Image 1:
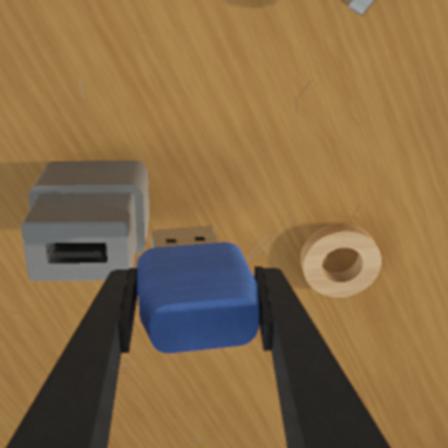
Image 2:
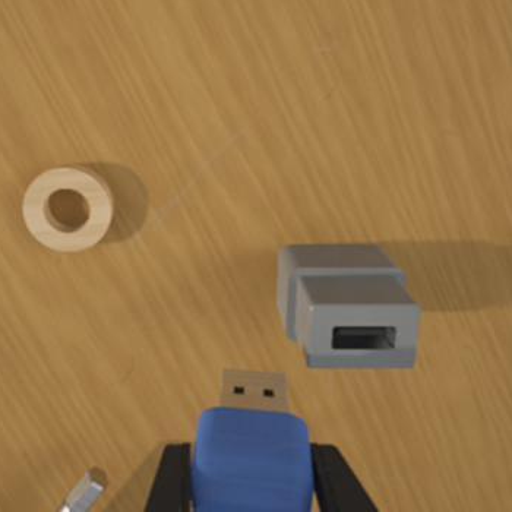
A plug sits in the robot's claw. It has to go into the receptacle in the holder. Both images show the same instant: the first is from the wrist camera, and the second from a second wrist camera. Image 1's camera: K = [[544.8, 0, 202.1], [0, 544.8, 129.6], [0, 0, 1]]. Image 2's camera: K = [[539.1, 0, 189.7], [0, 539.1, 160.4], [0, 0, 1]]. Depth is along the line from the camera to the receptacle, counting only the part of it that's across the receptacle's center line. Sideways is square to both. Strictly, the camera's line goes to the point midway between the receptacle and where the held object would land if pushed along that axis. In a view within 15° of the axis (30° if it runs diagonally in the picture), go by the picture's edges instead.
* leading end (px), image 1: (182, 237)
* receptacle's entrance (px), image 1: (76, 253)
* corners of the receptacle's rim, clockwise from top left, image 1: (44, 242), (106, 242), (108, 263), (47, 263)
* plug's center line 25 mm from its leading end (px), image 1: (200, 309)
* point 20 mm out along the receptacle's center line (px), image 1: (53, 319)
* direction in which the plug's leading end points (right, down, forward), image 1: [-0.15, -0.24, 0.96]
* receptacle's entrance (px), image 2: (363, 338)
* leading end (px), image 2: (254, 379)
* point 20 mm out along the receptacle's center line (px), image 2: (402, 406)
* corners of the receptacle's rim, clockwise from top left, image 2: (332, 326), (396, 326), (394, 349), (331, 349)
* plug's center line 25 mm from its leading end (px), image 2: (250, 499)
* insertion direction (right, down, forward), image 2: [0.00, -0.23, 0.97]
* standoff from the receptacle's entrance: 4 mm
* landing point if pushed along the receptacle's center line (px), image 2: (251, 365)
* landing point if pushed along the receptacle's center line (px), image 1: (182, 226)
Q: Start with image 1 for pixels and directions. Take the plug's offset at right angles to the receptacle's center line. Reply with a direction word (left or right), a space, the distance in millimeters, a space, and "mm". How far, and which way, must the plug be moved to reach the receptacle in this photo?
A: left 20 mm
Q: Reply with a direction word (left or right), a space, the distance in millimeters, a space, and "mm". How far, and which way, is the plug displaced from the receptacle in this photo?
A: right 20 mm
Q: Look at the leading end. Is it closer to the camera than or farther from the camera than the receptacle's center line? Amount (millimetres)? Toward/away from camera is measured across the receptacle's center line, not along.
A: closer, 11 mm
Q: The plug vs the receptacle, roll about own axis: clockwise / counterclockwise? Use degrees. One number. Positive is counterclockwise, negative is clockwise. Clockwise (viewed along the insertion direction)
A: 0
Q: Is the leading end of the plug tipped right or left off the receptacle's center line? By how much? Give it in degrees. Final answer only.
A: left, 6 deg
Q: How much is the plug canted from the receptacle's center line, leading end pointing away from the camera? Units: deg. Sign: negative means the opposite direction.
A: 8
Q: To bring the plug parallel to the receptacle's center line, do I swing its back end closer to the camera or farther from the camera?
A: farther
